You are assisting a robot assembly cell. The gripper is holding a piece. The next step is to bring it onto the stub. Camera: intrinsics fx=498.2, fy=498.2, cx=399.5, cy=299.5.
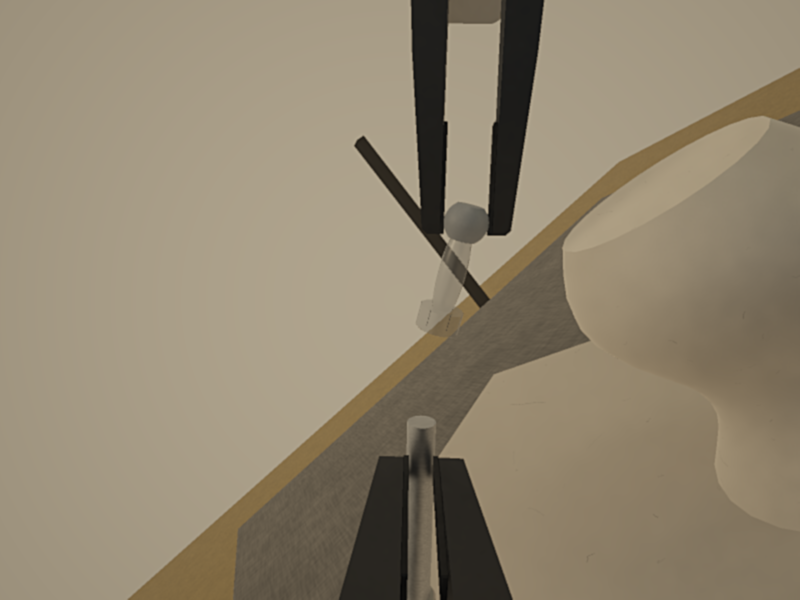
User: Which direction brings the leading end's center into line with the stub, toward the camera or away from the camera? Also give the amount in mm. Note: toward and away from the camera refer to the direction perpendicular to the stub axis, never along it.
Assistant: 63.2 mm toward

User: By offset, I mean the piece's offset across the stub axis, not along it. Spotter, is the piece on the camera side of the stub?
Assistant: No

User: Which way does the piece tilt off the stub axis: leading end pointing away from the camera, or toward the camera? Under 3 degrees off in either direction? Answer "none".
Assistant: Away

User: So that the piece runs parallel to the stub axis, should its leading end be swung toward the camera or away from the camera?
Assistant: Toward

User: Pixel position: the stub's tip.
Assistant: (421, 421)

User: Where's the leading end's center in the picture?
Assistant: (436, 328)

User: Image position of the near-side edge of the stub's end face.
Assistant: (421, 428)

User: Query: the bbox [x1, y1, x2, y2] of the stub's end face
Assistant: [407, 415, 436, 428]

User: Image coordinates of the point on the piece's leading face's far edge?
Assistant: (436, 321)

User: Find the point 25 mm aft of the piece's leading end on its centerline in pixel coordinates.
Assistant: (452, 269)

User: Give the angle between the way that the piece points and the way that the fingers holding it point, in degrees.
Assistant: 16

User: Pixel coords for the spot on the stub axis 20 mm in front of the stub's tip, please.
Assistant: (423, 353)

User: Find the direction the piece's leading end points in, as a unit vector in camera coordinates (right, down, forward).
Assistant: [-0.23, 0.92, 0.31]

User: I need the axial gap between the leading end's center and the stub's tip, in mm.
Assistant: 10.7

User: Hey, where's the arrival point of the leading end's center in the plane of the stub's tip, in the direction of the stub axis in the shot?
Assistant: (435, 354)
